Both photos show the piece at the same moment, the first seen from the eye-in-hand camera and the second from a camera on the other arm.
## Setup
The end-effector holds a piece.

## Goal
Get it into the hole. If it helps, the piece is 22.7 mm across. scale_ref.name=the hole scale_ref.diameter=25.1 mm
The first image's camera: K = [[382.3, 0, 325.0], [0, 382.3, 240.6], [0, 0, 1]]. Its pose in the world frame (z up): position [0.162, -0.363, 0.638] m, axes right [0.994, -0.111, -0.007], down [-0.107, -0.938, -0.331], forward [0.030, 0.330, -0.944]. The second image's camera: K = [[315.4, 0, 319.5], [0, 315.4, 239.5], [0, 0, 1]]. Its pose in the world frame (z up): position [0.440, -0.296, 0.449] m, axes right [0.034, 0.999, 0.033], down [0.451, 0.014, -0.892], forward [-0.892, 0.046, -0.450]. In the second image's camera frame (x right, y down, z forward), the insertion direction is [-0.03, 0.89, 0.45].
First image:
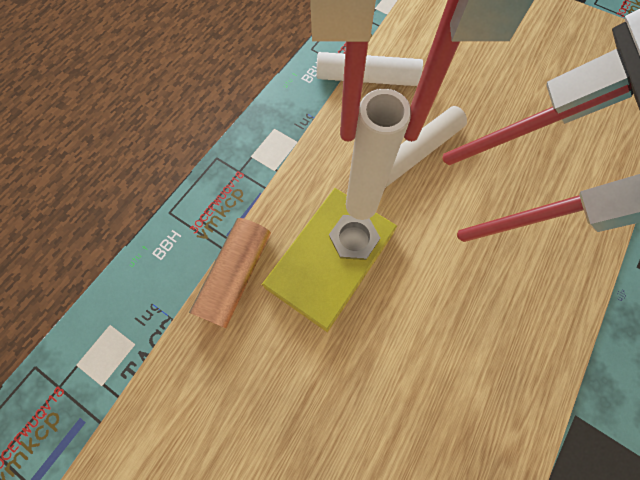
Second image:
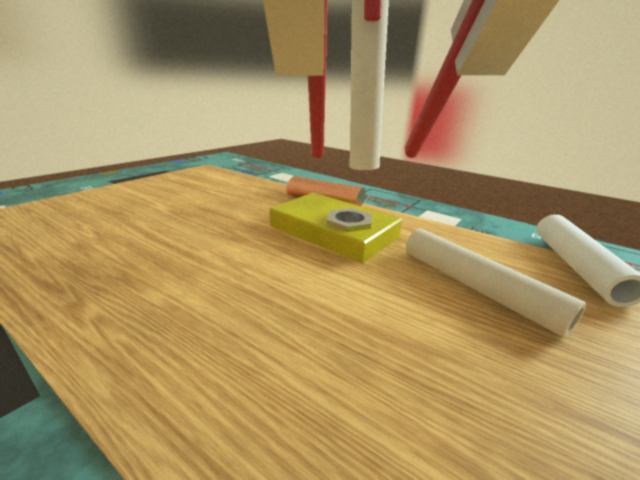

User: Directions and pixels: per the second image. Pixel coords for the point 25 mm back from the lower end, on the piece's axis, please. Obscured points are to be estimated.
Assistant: [365, 132]
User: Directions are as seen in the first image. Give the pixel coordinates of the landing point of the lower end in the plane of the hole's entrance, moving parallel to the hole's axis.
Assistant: [357, 227]
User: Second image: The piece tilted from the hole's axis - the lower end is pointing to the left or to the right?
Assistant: right
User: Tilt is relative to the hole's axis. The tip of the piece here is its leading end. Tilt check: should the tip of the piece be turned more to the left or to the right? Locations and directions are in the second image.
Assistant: left
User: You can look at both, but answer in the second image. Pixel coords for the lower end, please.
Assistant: [364, 166]
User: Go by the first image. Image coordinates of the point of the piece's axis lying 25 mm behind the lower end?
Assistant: [365, 190]
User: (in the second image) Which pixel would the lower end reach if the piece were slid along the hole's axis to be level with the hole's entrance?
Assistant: [359, 218]
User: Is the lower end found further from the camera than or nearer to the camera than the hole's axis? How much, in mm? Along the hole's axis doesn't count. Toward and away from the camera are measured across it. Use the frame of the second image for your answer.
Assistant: nearer, 2 mm
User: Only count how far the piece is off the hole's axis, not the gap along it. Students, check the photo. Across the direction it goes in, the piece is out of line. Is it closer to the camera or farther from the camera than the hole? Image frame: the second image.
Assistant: Closer
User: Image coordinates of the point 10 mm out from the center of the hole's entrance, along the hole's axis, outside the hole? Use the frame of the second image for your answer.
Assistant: [350, 205]
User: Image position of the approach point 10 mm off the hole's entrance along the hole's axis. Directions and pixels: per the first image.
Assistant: [355, 231]
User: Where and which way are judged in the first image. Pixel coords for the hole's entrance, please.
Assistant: [354, 236]
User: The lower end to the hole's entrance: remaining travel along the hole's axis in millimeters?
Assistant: 44 mm
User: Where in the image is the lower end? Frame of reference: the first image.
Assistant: [361, 204]
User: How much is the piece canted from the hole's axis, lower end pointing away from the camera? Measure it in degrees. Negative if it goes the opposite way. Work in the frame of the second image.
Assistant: 0.6
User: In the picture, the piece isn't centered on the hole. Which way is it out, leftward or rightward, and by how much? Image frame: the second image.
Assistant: Rightward, 8 mm
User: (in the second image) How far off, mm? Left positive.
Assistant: -8 mm
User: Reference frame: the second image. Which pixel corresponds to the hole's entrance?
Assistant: [349, 216]
